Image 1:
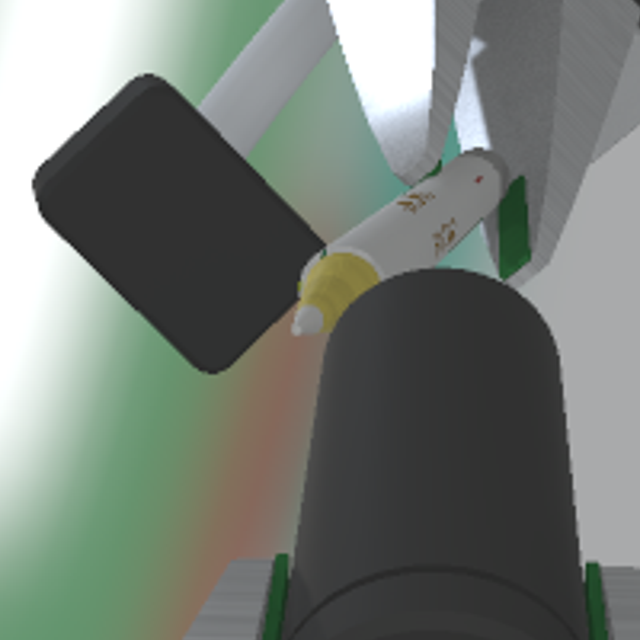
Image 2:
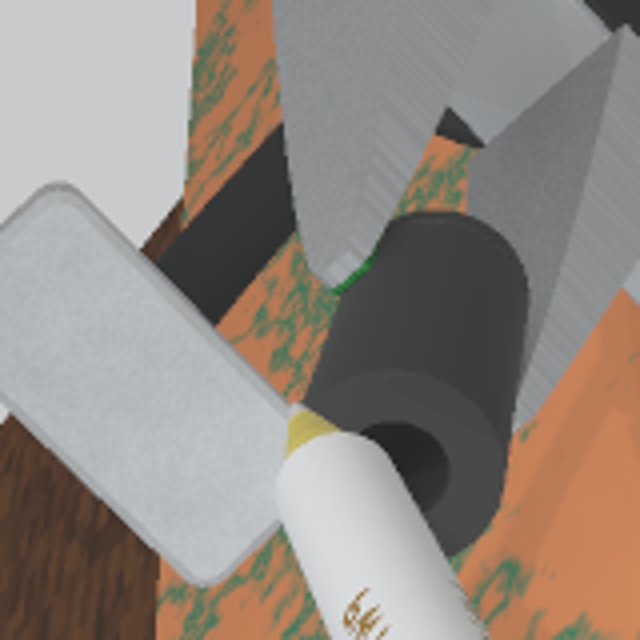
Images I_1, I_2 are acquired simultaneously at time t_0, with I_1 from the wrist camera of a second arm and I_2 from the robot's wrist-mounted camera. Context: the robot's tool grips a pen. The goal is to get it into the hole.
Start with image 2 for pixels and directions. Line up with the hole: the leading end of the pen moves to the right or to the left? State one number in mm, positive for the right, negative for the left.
8.9
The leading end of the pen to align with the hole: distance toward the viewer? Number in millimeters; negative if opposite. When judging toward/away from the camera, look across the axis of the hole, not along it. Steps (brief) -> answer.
Leading end at (295, 407), hole at (395, 471)
Gap along the axis ≈ 11.8 mm
Pushed straight in, it lands at (317, 347)
Its miss has a component of 96.9 px toward the viewer
Scale that way ≈ 11.13 px/mm
Offset = 96.9 / 11.13 = 8.7 mm
So: -8.7
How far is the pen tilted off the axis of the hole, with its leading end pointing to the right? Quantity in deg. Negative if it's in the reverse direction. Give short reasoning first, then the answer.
Leading end at (295, 407)
30 mm back along its center line: (378, 576)
If it were straight, that would be at (224, 603)
The difference has a component of 140.1 px to the right
At about 15.99 px/mm, that's 140.1 / 15.99 = 8.8 mm
Its back end leans asin(8.8 / 30) = 17° that way, so its leading end points to the left
So: -17
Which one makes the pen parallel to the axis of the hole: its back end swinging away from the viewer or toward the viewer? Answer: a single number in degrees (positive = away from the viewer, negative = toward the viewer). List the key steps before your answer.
Leading end at (295, 407)
30 mm back along its center line: (378, 576)
If it were straight, that would be at (224, 603)
The difference has a component of 54.9 px toward the viewer
At about 13.92 px/mm, that's 54.9 / 13.92 = 3.9 mm
Its back end leans asin(3.9 / 30) = 7° that way, so its leading end points away from the viewer
So: 7
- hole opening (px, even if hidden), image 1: (441, 374)
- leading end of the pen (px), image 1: (296, 330)
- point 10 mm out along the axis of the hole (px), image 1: (442, 311)
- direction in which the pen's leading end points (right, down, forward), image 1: [-0.19, 0.09, -0.98]
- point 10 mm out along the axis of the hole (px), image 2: (381, 527)
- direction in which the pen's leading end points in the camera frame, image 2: [-0.32, -0.32, 0.89]
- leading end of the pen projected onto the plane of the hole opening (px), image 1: (283, 404)
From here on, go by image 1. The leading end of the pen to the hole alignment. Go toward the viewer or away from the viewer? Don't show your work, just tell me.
toward
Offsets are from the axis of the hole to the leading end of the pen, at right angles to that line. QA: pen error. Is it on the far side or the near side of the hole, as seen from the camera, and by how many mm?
Far side, 4.0 mm
